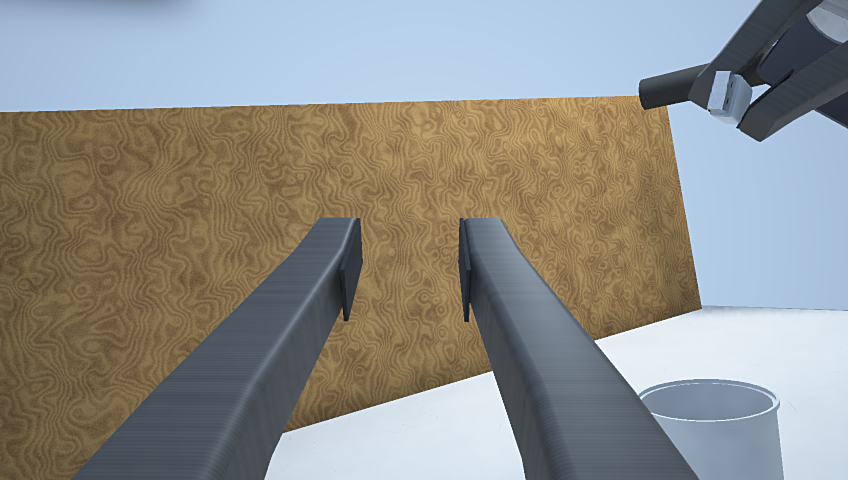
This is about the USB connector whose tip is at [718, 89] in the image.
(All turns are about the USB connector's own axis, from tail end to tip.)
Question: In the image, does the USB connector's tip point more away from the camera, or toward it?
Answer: toward
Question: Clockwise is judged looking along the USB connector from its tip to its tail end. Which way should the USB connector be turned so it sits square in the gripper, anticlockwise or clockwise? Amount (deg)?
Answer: clockwise, 26°
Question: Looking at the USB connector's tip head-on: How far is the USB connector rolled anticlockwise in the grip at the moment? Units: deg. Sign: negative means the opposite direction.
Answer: 26
